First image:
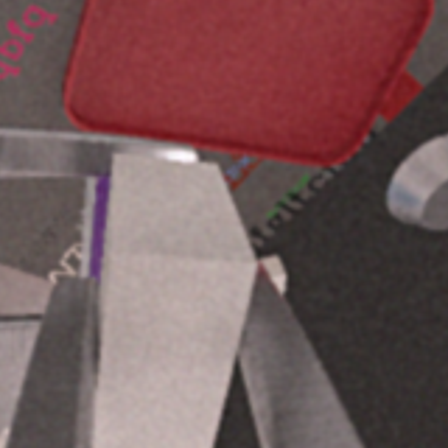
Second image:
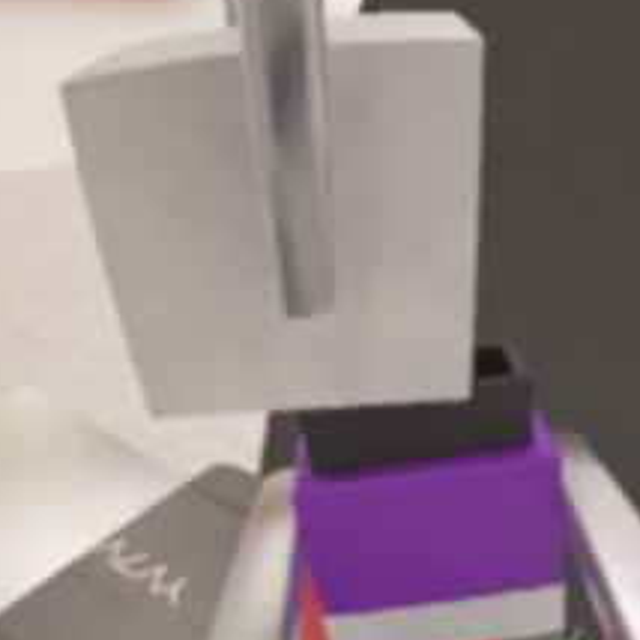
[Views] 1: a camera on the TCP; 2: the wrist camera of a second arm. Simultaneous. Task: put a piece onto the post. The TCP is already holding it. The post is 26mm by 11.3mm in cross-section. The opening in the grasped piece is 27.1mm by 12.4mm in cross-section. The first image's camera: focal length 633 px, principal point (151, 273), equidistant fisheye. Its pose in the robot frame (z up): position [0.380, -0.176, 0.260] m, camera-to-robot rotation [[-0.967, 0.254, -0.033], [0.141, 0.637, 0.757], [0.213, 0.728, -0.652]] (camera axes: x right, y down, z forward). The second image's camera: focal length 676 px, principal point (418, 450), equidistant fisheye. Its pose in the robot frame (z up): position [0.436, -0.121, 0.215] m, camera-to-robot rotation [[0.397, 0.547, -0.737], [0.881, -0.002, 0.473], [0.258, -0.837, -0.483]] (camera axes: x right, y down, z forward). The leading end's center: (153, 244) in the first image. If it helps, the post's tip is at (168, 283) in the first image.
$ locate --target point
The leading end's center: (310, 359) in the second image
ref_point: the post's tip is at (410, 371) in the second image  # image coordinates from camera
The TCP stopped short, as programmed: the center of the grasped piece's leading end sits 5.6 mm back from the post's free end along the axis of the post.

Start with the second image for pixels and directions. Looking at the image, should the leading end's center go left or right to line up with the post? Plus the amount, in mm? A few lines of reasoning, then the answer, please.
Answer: Leading end at (310, 359), post at (410, 371)
Gap along the axis ≈ 5.6 mm
Pushed straight on, it lands at (320, 406)
Its miss has a component of 95.6 px left
Scale that way ≈ 8.9 px/mm
Offset = 95.6 / 8.9 = 10.7 mm
Answer: Right, 10.7 mm
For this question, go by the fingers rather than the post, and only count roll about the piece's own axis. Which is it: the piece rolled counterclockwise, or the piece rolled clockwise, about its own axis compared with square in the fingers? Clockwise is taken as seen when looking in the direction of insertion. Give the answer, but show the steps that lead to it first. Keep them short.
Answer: Across its leading end, its midline runs from (168, 370) to (458, 350)
Square in the fingers, that would run from (165, 390) to (450, 332)
So it's rolled about 13° clockwise
Answer: Clockwise
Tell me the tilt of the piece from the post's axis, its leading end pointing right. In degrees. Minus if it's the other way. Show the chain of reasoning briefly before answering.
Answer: Leading end at (310, 359)
10 mm back along its center line: (299, 276)
If it were straight, that would be at (292, 268)
The difference has a component of 7.7 px right
At about 10.1 px/mm, that's 7.7 / 10.1 = 0.8 mm
Its rear end leans asin(0.8 / 10) = 5° that way, so its leading end points left
Answer: -5
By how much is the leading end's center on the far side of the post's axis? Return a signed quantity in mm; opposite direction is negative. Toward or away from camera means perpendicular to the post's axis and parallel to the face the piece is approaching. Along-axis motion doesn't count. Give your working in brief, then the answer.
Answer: The second image: leading end at (310, 359), post at (410, 371)
The first image: leading end at (153, 244), post at (168, 283)
Let g be the gap along the axis, d the offset away from the second image's camera, and s the offset to the right in the second image
s ≈ -10.7 mm
In the second image it looks 2.9 mm out along the axis: 0.92 g + 0.39 d + 0.03 s = 2.9
In the first image it looks 2.0 mm across the axis (right is positive): 0.82 d - 0.57 s = 2.0
Solving: g = 5.6 mm, d = -5.0 mm
Answer: -5.0
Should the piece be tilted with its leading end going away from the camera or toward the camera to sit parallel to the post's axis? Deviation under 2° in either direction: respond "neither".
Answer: Toward
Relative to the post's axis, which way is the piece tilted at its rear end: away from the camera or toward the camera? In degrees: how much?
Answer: Toward, 14°
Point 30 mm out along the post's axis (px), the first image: (232, 370)
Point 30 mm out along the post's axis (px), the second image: (373, 109)
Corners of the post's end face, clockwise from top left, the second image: (305, 369), (511, 340), (531, 376), (296, 409)
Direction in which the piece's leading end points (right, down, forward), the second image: [0.01, 0.72, 0.69]
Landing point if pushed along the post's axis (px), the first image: (144, 232)
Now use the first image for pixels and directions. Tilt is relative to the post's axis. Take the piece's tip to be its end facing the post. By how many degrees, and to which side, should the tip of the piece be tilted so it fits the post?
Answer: 15° to the left
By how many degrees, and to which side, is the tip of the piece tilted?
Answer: 15° to the right
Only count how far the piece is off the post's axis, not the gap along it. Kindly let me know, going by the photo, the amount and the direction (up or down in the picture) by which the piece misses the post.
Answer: Up, 10.9 mm
